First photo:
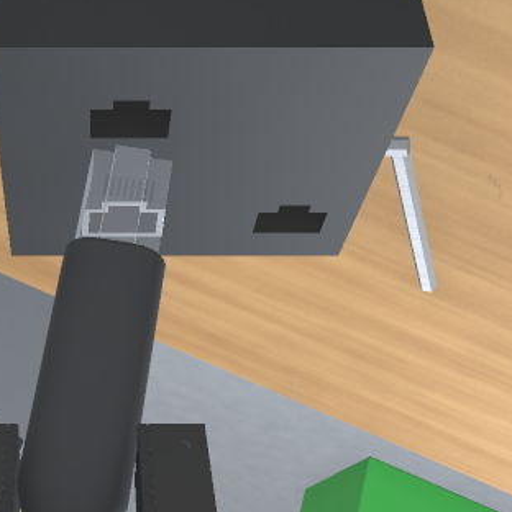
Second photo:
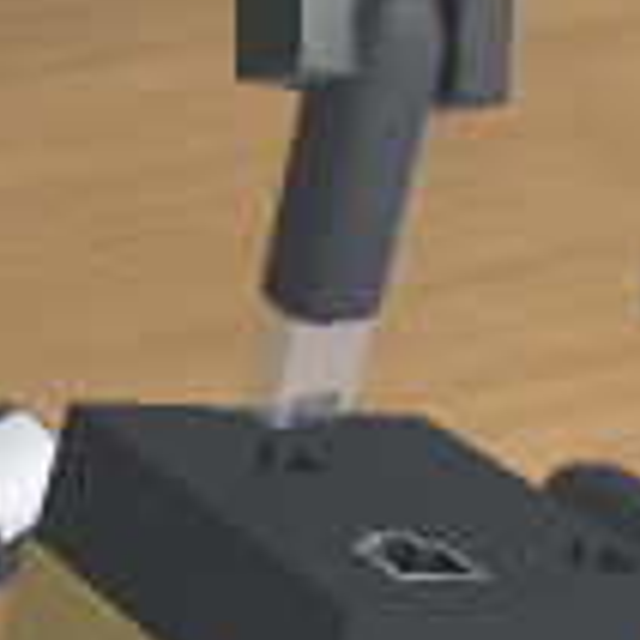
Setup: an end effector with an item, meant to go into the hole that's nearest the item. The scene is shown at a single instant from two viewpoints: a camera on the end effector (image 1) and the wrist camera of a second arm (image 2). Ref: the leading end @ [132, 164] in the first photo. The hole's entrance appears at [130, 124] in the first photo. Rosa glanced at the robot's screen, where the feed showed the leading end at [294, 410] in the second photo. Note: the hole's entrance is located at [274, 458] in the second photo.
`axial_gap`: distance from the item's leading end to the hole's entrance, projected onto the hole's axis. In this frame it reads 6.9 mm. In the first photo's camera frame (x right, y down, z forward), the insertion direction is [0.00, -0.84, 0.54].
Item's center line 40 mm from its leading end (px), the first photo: [83, 431]
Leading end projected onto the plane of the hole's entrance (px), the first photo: [130, 127]
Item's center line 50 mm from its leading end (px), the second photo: [383, 22]
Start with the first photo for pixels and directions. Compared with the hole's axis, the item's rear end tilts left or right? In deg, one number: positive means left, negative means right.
+11
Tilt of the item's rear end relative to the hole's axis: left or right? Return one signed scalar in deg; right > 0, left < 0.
-11
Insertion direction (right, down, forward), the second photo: [-0.26, 0.91, 0.32]
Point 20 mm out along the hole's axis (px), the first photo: [134, 238]
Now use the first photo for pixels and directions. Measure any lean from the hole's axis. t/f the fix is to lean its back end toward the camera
true
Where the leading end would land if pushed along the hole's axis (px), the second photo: [279, 461]
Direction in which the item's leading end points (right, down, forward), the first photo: [0.18, -0.88, 0.44]
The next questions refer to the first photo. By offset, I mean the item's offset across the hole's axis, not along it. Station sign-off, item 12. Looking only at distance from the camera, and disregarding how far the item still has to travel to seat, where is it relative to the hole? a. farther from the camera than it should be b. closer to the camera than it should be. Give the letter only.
a
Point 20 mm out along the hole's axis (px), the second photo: [319, 308]
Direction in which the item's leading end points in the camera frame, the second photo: [-0.17, 0.85, 0.50]
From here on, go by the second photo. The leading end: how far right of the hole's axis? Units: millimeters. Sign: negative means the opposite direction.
+0.7
